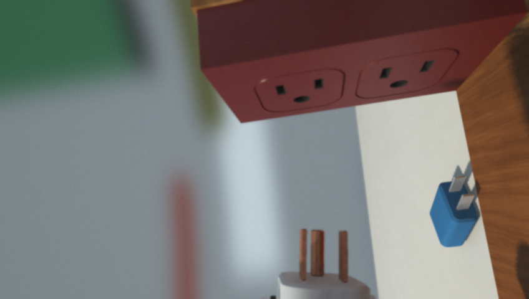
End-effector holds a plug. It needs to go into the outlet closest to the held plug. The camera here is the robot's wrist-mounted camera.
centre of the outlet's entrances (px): (300, 93)
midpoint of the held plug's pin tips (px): (320, 229)
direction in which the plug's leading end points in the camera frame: [0.04, -0.97, 0.22]
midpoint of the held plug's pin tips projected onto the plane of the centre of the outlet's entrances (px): (302, 101)
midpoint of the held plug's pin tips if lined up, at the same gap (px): (319, 229)
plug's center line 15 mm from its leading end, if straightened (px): (327, 276)
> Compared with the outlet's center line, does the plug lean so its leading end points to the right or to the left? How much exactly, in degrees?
right, 8°
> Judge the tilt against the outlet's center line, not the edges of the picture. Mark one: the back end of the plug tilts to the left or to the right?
left
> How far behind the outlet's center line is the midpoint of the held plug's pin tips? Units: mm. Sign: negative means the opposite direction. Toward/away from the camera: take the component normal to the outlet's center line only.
8.0
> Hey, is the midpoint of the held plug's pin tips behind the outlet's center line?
yes
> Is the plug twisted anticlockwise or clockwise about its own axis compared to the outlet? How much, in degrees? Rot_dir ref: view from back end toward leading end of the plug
clockwise, 10°
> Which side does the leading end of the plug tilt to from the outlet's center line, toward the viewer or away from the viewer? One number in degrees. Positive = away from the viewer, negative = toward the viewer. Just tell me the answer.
0
